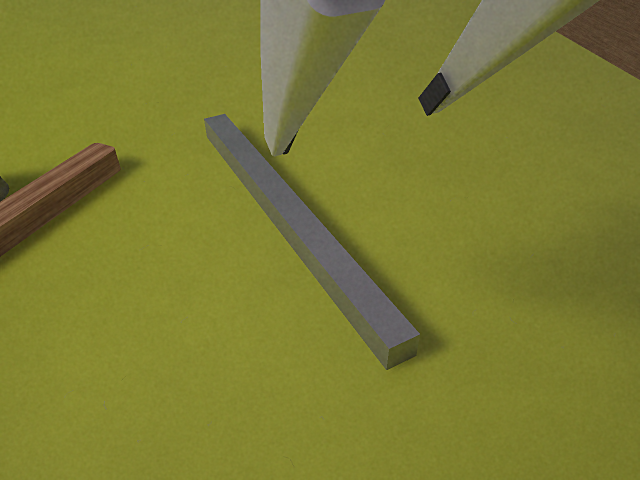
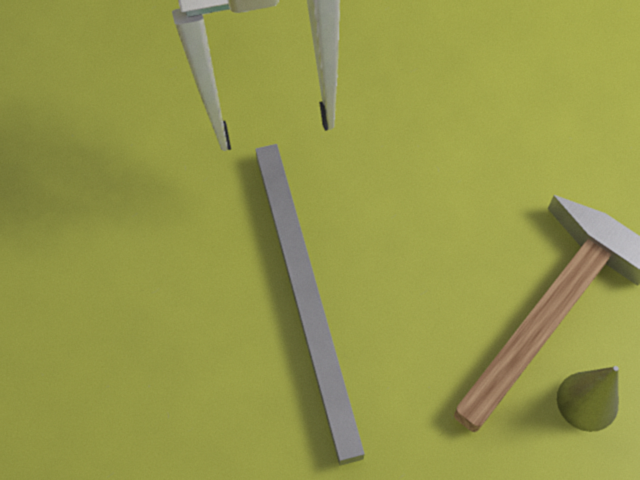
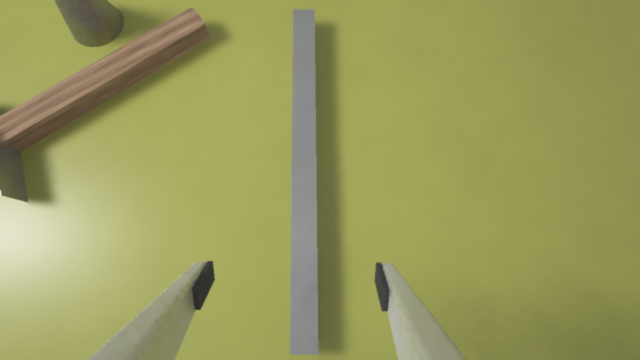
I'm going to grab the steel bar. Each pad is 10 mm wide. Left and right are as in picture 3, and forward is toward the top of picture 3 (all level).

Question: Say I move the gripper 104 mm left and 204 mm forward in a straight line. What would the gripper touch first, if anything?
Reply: Nothing
